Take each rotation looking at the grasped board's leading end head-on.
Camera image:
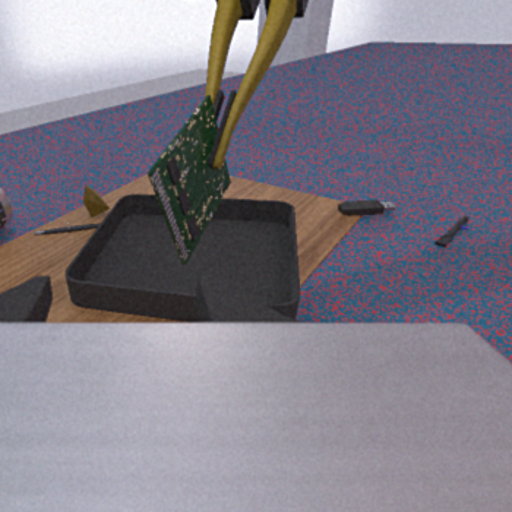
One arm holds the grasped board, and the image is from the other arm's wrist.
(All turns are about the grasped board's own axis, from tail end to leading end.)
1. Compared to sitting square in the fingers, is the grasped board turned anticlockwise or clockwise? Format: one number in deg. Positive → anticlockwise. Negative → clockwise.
10
